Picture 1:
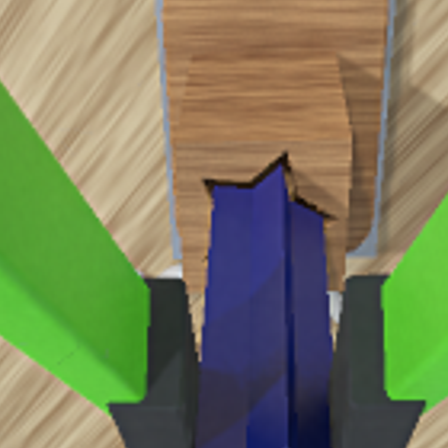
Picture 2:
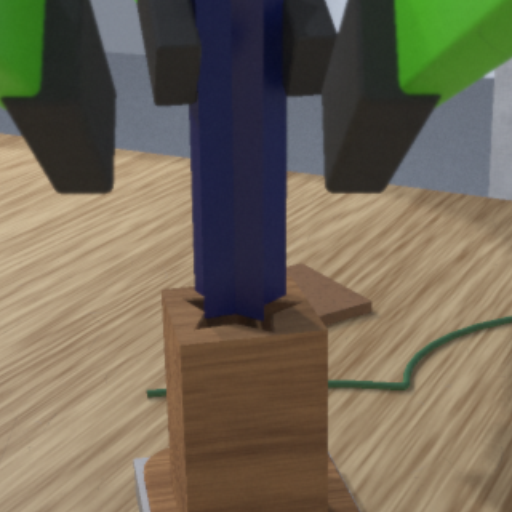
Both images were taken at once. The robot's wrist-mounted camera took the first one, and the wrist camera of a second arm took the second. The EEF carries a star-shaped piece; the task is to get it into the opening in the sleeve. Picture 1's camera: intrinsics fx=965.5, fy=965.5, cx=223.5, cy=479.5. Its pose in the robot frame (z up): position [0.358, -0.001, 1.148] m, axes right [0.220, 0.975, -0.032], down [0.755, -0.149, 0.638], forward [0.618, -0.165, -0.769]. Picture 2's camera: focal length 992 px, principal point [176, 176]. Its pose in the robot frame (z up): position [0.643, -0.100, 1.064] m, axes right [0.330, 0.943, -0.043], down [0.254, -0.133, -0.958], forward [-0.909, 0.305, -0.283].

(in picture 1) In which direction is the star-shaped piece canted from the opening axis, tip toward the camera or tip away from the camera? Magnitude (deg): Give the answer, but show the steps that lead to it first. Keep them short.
If it were straight, the star-shaped piece would be seen about 24° from end-on
It's seen about 29° from end-on
Its back end leans 29 - 24 = 5° away from the camera, so its tip points toward the camera
=> toward, 5 deg

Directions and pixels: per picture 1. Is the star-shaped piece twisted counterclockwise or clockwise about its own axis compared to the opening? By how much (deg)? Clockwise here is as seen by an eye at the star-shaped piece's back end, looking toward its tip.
0 deg

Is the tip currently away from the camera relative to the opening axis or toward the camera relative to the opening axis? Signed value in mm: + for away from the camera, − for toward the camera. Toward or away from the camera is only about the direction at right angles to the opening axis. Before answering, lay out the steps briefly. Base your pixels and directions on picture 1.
Picture 1: tip at [263, 215], opening at [263, 220]
Picture 2: tip at [238, 302], opening at [239, 308]
Let g be the gap along the axis, d the offset away from picture 1's camera, and s the offset to the right in picture 1
s ≈ 0.0 mm
In picture 1 it looks -0.9 mm out along the axis: 0.42 g + 0.91 d = -0.9
In picture 2 it looks 1.4 mm out along the axis: 0.91 g - 0.4 d + 0.08 s = 1.4
Solving: g = 0.9 mm, d = -1.4 mm
=> -1.4

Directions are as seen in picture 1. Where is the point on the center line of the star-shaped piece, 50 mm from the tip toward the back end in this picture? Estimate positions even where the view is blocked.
[262, 371]

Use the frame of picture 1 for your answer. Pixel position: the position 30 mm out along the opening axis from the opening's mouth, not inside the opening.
[263, 293]

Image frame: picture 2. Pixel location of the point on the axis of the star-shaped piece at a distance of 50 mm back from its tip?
[235, 103]

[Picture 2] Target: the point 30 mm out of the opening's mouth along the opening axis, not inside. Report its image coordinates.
[236, 188]

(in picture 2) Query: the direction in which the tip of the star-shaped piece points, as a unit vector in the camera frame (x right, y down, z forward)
[0.03, 0.93, 0.36]

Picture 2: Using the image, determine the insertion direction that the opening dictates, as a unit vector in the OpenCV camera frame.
[0.04, 0.96, 0.28]

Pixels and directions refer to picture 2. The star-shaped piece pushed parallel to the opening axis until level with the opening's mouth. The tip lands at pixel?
[238, 306]

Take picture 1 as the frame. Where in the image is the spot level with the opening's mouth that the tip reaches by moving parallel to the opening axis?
[263, 213]

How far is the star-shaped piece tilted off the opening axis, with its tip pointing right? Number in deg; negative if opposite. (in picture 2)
-1

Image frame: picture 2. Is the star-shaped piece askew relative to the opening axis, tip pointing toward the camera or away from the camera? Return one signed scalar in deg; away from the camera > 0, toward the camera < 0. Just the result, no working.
+5

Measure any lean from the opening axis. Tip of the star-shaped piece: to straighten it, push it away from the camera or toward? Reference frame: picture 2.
Toward
